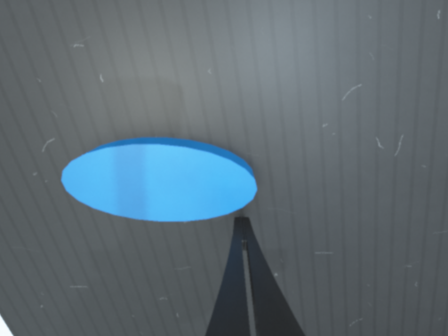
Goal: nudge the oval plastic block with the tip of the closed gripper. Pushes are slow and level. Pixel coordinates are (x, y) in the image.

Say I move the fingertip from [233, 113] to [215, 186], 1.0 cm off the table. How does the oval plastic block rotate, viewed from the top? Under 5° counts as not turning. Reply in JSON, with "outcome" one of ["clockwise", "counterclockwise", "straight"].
{"outcome": "clockwise"}

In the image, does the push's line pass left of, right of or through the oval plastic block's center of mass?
Right of it

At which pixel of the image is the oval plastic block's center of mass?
[163, 179]
